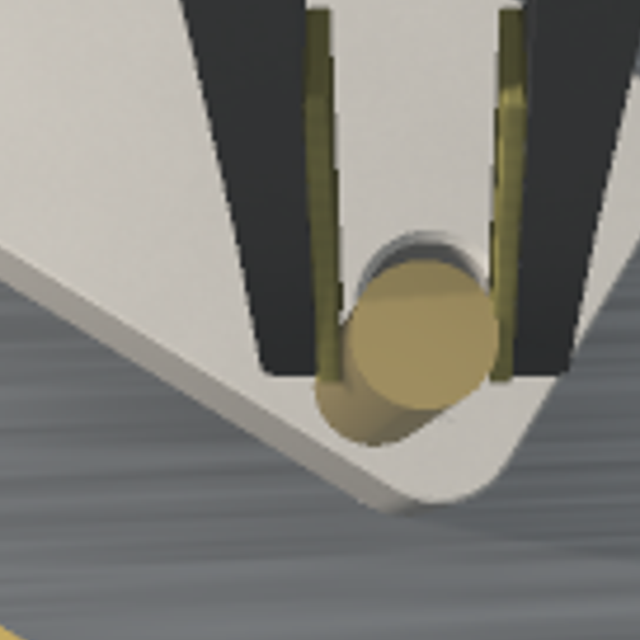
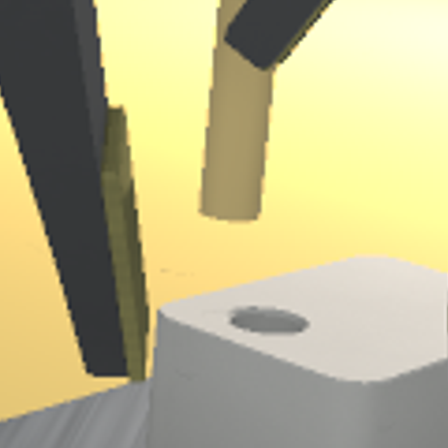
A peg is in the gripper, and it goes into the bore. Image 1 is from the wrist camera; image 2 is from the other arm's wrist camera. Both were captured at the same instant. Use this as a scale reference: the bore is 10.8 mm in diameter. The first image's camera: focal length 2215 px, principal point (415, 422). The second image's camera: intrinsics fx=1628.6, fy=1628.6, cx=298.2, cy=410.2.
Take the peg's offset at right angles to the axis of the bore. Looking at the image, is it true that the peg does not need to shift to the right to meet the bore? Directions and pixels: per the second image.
No

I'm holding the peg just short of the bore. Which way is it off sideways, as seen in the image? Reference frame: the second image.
Left.

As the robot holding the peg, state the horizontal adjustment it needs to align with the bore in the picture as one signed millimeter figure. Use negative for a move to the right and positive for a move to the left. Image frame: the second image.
-7 mm

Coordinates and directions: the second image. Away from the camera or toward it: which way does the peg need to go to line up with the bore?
toward

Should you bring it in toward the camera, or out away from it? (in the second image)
In toward the camera

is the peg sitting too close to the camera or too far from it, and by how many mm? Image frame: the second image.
too far from the camera, 7 mm
